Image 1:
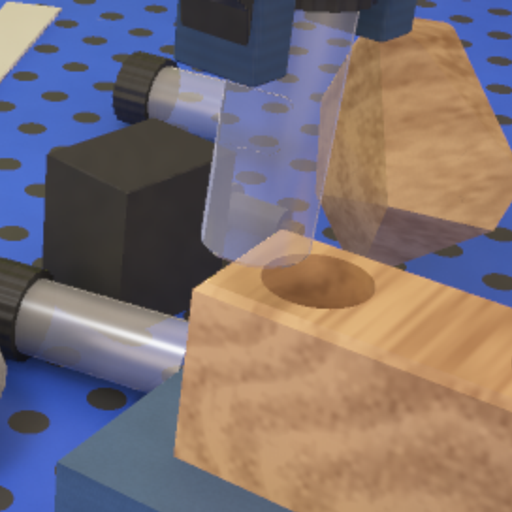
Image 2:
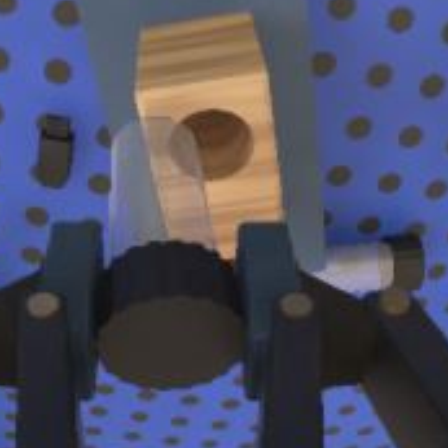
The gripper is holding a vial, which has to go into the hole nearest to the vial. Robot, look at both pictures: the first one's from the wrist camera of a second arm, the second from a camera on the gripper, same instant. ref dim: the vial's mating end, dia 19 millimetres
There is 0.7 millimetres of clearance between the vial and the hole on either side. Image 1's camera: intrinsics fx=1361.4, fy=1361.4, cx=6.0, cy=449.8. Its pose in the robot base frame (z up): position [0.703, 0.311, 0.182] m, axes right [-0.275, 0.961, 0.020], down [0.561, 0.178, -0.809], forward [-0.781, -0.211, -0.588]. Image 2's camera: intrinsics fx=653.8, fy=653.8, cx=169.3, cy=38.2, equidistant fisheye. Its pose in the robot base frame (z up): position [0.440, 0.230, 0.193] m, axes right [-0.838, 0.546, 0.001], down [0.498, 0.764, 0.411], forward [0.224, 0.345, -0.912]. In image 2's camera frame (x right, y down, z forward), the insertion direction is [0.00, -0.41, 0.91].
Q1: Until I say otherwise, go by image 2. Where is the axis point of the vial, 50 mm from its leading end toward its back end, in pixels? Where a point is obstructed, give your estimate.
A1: (169,320)
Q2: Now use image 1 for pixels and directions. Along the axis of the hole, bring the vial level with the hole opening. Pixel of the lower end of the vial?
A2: (248,293)
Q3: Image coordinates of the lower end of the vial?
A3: (254,247)
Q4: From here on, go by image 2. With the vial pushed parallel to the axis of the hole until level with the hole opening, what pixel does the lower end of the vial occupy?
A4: (155,128)
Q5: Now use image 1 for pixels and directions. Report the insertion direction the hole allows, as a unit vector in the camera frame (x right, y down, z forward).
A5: [-0.02, 0.81, 0.59]
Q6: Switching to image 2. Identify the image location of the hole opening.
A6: (211,146)
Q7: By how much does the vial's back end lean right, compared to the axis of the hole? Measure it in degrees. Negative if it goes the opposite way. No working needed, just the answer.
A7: 4
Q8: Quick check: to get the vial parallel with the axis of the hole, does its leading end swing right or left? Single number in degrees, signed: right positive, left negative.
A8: 4
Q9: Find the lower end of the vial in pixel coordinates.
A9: (154,150)
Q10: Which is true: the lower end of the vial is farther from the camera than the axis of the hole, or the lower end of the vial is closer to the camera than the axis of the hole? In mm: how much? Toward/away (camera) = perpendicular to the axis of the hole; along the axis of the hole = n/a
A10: Closer, 5.4 mm
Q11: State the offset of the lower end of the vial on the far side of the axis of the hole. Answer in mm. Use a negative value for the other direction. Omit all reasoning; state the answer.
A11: -5.4
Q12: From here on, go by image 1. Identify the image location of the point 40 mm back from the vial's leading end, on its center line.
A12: (296,14)
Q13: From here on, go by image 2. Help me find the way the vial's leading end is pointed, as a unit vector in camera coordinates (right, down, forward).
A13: [-0.07, -0.40, 0.91]
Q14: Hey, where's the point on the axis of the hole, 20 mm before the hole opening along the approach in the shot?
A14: (216,198)
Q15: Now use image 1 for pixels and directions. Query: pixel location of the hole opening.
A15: (317,280)
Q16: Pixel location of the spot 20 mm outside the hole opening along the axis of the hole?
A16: (335,177)
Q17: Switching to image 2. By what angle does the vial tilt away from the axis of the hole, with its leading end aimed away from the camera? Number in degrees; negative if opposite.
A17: 1
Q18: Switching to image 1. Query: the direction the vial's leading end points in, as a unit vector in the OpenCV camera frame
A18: [-0.06, 0.84, 0.54]
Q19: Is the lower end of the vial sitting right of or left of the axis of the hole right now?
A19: Left
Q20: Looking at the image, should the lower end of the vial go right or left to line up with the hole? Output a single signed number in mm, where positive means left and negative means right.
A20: -11.7
